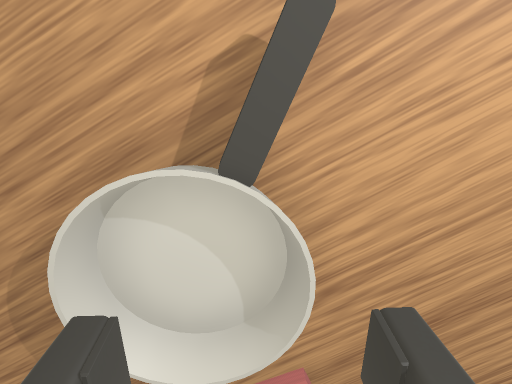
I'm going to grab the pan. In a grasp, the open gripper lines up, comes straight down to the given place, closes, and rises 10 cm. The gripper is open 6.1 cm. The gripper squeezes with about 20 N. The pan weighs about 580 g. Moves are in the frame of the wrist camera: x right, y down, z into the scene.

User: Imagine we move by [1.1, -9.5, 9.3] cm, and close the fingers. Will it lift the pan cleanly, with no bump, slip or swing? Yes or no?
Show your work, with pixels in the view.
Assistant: Open fingertips: [215, 90] and [326, 90]
Their height above the table: 2.6 cm
Way in: clear.
The fingers overlap it by 1.2 cm from their tips.
Width at the pads: 3.3 cm
Once gripped, the pads press on it about 10° from head-on.
Weight: about 580 g
Center of mass: [195, 261], 12.8 cm horizontally from the middle of where it's gripped
That's more twist than the pads can resist.
Answer: No
